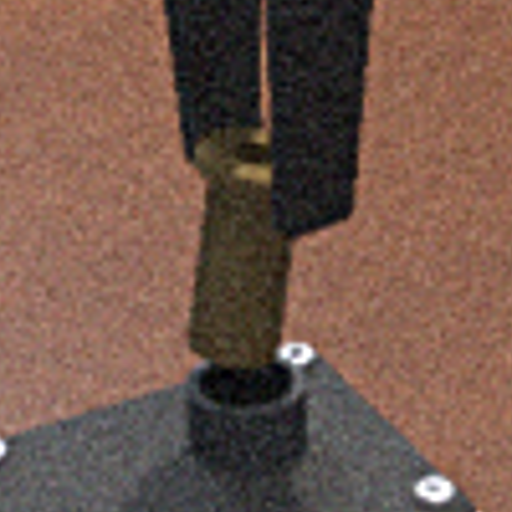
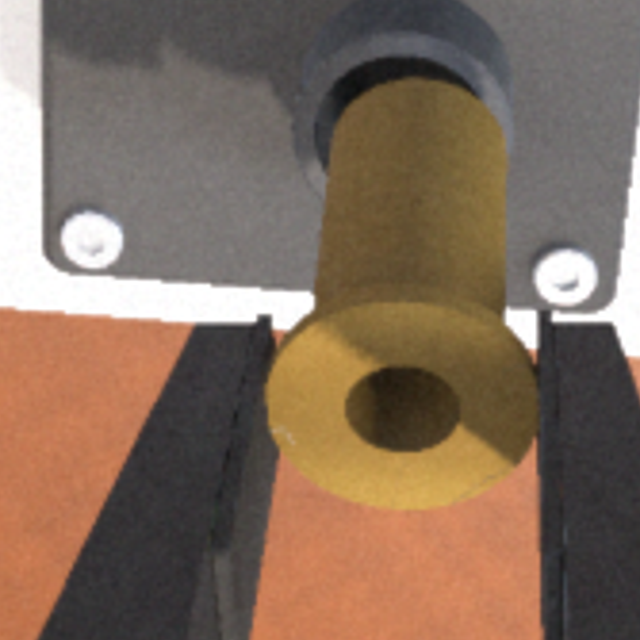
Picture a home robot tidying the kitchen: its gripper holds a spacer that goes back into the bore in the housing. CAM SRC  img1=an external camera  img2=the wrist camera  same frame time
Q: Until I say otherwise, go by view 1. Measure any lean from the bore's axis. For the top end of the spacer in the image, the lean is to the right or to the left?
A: right
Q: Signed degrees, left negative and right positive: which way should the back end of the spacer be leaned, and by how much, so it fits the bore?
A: -8°
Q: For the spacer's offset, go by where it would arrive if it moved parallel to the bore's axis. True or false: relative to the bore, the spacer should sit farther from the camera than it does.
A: False
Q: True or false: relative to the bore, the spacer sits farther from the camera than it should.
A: True
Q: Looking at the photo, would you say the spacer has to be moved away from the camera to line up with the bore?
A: No
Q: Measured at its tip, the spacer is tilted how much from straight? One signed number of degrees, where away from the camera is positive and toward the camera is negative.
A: -5°
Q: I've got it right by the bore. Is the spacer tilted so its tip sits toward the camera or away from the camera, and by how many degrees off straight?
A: Tip toward the camera, 5°
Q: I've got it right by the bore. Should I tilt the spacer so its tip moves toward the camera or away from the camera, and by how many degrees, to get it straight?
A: Tip away from the camera, 5°
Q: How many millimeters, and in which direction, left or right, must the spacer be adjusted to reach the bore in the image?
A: 2.0 mm, right
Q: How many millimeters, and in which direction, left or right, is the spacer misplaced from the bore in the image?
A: 2.0 mm, left
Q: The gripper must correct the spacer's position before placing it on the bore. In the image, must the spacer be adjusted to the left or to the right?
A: To the right
